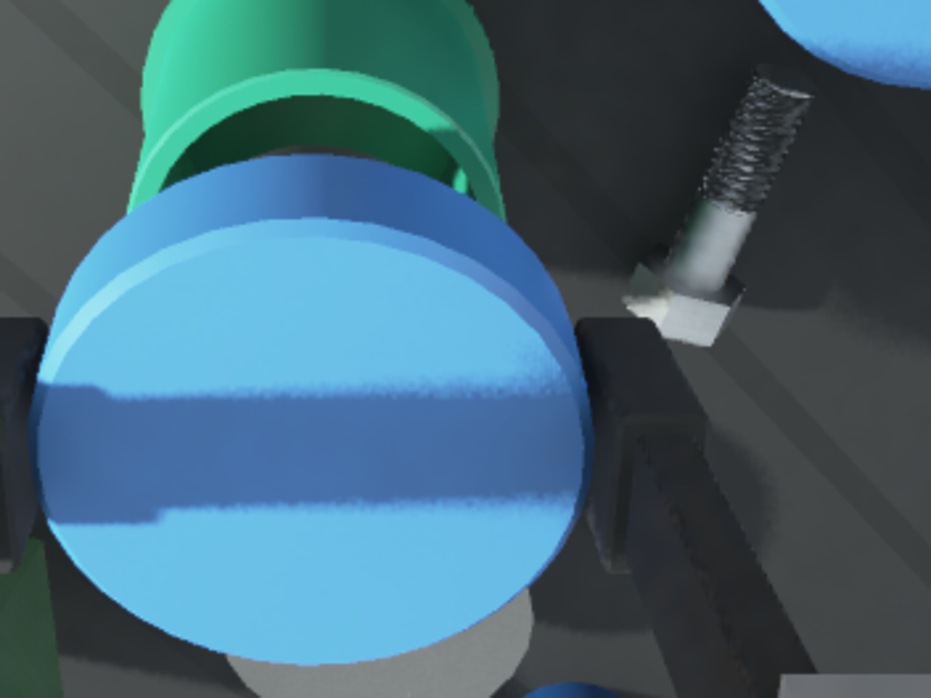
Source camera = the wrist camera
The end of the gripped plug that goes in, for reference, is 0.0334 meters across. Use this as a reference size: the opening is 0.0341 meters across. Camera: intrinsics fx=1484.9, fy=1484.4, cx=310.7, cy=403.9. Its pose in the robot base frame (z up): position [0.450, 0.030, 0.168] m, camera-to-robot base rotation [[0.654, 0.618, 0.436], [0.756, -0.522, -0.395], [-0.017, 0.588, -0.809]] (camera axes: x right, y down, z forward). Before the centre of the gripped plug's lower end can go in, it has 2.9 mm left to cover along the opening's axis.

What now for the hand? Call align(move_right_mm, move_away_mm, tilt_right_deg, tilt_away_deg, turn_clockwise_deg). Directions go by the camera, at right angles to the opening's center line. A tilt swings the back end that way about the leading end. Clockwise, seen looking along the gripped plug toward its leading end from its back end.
align(0.0, 0.0, 0, 0, 0)
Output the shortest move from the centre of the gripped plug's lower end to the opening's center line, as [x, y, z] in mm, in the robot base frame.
[0.0, 0.0, 0.0]
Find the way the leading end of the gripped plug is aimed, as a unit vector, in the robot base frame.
[0.00, 0.00, -1.00]
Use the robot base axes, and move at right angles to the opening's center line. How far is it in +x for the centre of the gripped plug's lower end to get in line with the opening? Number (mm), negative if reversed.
0.0
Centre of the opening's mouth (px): (316, 249)
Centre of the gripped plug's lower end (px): (315, 264)
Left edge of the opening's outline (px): (149, 245)
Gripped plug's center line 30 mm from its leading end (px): (310, 448)
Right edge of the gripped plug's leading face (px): (447, 268)
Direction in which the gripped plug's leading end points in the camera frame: [0.02, -0.59, 0.81]
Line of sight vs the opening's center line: 30.1°
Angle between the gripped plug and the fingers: 11.3°
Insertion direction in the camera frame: [0.02, -0.59, 0.81]
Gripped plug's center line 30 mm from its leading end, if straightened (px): (310, 447)
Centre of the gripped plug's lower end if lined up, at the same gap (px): (315, 264)
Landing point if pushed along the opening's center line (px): (315, 250)
